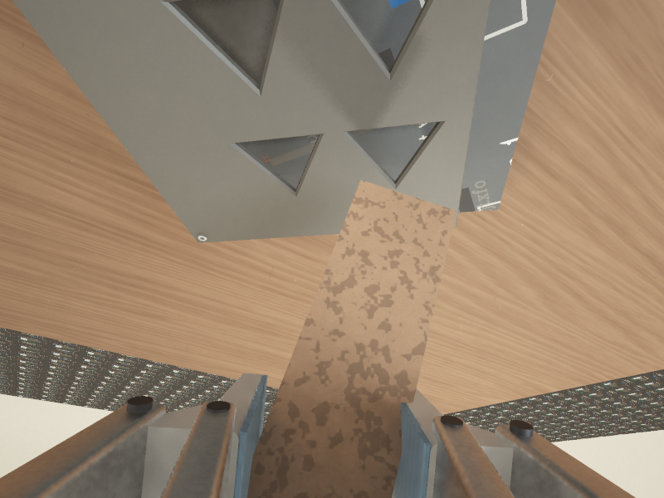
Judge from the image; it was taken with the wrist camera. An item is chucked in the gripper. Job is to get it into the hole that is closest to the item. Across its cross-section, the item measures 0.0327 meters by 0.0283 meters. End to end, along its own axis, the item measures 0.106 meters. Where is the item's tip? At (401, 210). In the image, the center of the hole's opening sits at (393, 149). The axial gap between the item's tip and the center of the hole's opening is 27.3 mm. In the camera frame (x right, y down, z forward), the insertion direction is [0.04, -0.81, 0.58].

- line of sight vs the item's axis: 54°
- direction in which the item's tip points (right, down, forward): [0.32, -0.83, 0.46]
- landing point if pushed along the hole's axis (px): (397, 158)
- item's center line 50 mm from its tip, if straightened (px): (411, 349)
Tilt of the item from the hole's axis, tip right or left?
right
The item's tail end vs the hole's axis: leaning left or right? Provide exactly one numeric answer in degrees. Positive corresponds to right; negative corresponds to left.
-17
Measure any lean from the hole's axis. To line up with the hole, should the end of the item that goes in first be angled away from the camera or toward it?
away
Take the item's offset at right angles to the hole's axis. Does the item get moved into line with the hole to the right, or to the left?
left
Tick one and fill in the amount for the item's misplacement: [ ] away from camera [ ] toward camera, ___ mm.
Away from camera, 4 mm
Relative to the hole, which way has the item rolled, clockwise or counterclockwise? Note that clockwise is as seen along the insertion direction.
clockwise
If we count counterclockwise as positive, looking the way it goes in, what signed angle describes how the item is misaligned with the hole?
-15°
